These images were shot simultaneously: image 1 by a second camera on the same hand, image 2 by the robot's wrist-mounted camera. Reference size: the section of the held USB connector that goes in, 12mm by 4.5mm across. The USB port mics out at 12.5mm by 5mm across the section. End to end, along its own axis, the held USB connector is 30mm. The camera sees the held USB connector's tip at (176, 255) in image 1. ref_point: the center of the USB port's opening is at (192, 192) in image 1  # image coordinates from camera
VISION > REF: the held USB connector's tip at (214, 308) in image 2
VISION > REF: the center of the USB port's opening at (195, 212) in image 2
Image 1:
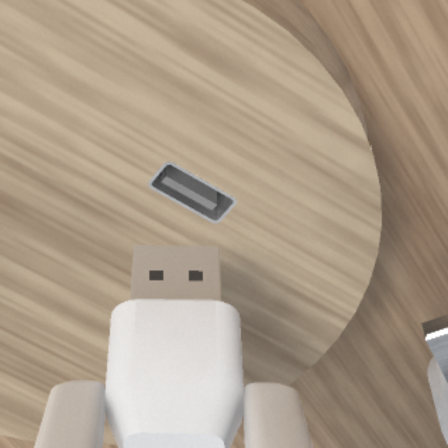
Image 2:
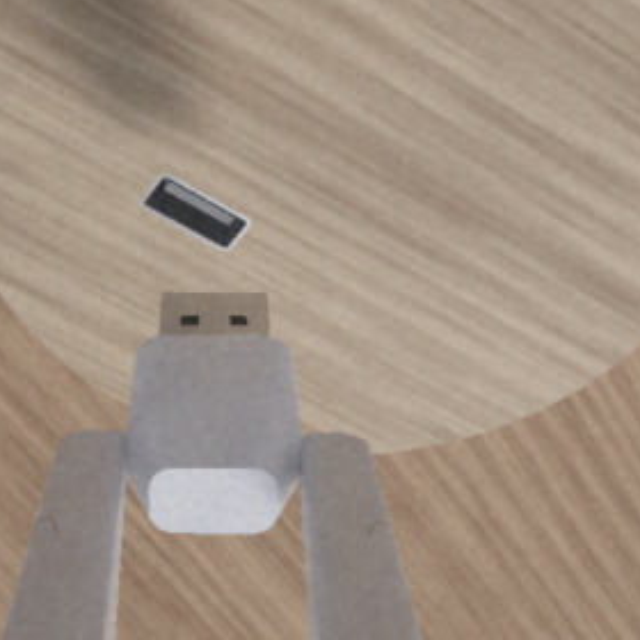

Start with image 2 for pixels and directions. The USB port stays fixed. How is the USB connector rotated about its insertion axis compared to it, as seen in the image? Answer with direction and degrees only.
counterclockwise 34 degrees
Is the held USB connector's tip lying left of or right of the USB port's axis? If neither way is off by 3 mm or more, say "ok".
ok
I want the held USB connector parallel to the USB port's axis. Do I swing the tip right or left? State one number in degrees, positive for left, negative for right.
0
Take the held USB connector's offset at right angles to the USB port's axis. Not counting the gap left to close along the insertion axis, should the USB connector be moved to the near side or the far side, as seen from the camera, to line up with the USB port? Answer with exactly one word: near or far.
near
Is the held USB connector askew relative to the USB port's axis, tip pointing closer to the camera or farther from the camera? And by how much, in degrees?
6 deg farther
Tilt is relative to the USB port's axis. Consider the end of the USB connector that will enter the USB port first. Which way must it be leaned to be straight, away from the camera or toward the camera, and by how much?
Toward the camera, 6°
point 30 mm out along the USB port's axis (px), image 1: (191, 335)
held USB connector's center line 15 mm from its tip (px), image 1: (175, 343)
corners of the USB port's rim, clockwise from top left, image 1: (168, 163), (234, 200), (216, 221), (150, 184)
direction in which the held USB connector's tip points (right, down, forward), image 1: [0.01, -0.56, 0.83]
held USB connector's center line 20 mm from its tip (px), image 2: (213, 425)
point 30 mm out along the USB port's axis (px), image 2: (193, 386)
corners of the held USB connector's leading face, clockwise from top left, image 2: (161, 290), (267, 291), (266, 325), (161, 324)
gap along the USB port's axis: 16.2 mm
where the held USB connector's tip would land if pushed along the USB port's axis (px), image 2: (213, 221)
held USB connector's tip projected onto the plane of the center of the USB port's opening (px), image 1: (178, 185)
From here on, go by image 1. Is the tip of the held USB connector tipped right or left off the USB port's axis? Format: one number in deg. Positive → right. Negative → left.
-1
